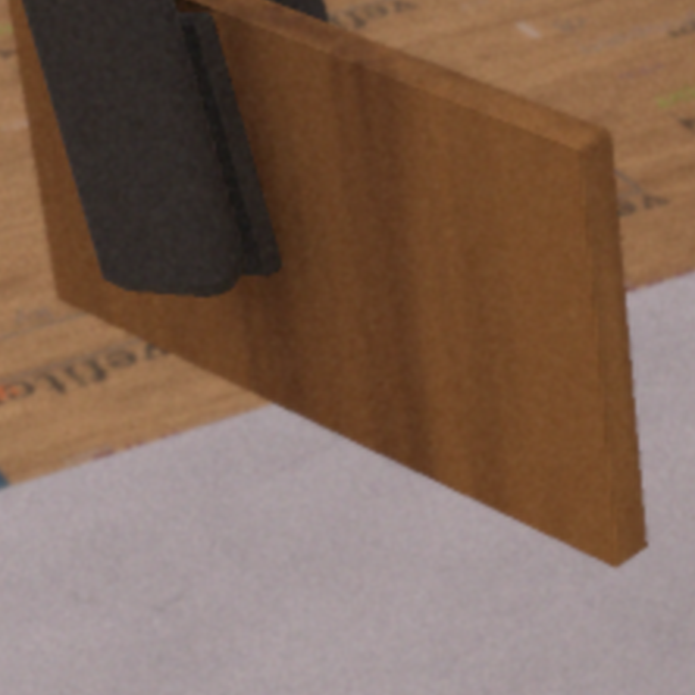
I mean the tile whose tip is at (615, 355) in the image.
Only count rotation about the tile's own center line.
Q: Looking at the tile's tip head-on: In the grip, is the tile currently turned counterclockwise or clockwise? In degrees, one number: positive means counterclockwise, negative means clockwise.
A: 3
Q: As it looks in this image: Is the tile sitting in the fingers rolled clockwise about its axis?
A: no
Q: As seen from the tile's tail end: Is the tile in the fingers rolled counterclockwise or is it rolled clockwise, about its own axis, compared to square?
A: clockwise
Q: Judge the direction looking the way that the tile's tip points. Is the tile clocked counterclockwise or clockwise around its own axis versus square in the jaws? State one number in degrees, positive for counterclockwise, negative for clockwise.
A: -3
